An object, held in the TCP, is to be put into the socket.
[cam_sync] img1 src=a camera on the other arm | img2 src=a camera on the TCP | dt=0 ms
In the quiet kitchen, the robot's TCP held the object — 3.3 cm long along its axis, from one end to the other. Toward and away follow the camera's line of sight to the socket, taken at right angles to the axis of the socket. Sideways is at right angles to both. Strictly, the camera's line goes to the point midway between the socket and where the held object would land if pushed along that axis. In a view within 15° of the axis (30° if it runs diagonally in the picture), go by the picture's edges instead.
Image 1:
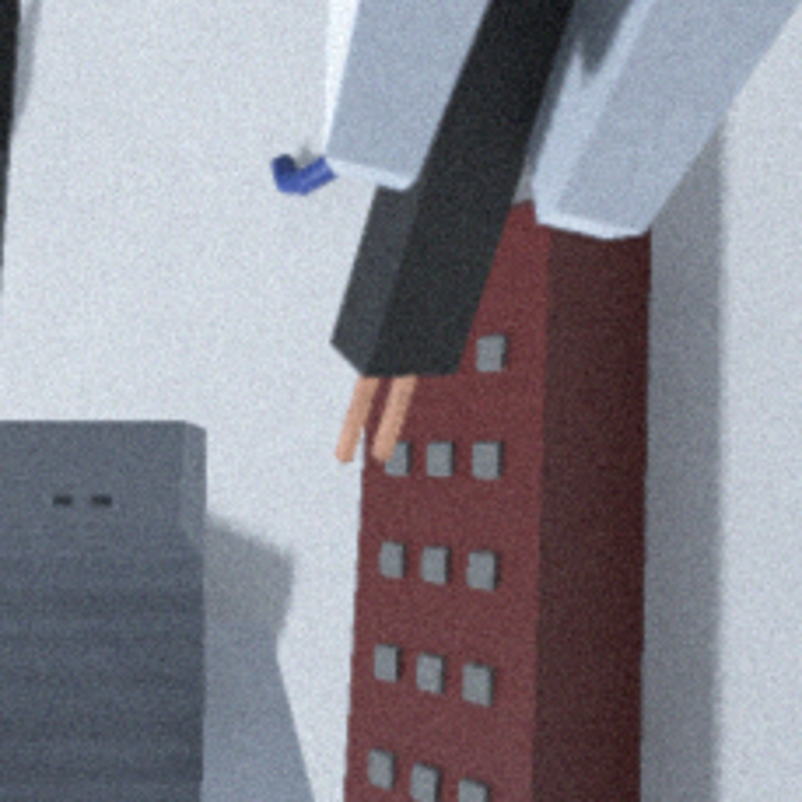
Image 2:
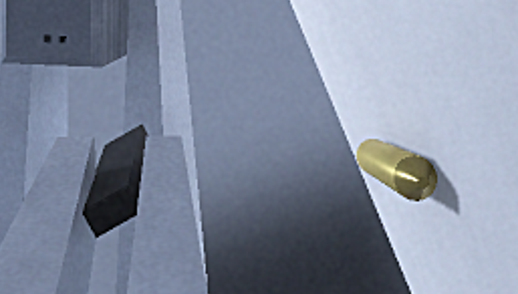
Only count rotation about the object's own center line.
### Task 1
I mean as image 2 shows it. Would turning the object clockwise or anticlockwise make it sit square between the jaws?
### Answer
Clockwise

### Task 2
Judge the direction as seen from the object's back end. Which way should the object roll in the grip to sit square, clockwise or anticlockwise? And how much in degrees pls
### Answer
Clockwise, 29 deg

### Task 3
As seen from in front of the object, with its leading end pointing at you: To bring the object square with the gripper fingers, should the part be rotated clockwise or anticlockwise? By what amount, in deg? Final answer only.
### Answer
Anticlockwise, 29 deg

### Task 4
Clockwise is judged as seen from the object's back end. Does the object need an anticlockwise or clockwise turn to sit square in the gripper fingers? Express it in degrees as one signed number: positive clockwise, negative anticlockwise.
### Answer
+29
